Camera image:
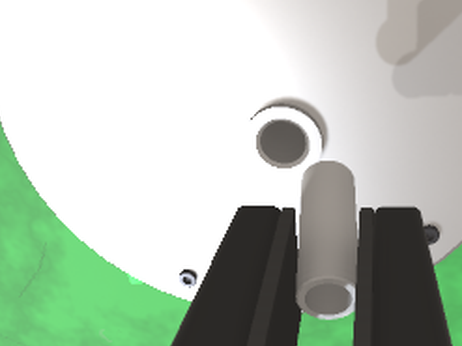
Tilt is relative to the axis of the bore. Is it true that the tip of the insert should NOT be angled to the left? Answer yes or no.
yes
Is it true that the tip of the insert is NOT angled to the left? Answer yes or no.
no
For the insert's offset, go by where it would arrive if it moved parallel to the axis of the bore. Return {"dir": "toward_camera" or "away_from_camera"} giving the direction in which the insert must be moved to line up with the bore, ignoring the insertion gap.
{"dir": "away_from_camera"}
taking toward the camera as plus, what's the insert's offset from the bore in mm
+5 mm
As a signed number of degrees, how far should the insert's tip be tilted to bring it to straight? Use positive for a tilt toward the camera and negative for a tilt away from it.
-9.0°
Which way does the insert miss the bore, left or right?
right
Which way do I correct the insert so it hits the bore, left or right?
left
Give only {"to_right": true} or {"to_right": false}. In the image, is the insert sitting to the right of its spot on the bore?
{"to_right": true}
